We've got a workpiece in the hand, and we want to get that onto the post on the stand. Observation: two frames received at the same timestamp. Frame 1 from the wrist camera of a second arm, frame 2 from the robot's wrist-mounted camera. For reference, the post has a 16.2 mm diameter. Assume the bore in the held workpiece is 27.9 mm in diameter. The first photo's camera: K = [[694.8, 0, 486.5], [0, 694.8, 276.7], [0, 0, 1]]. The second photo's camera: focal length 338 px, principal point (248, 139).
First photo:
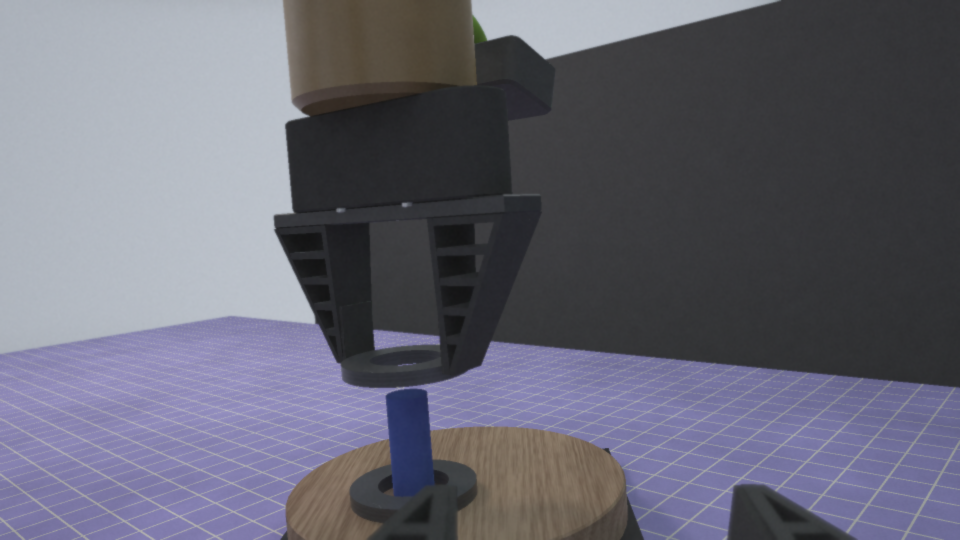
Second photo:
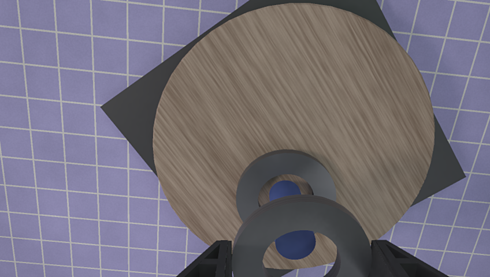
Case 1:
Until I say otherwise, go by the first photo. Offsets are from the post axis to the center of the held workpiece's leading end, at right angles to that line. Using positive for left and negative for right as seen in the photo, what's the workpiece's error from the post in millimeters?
-0.9 mm
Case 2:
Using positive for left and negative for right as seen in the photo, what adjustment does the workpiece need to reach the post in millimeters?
+0.9 mm
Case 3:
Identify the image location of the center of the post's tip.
(406, 394)
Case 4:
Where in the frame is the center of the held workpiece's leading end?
(406, 371)
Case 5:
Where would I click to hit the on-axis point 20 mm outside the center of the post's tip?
(402, 343)
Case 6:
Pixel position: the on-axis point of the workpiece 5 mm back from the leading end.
(405, 359)
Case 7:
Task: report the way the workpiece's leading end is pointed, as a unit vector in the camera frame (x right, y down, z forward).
[0.07, 0.99, 0.09]
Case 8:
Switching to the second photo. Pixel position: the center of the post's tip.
(295, 242)
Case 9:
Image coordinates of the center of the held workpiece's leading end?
(299, 254)
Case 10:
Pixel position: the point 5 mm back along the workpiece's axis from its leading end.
(301, 262)
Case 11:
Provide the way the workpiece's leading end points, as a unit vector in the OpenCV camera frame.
[0.00, -0.31, 0.95]
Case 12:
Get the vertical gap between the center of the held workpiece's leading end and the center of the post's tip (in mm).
8.6
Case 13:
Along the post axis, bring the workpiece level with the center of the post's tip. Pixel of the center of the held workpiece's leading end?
(296, 240)
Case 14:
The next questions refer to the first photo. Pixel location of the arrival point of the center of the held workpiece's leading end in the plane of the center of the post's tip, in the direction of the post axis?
(408, 393)
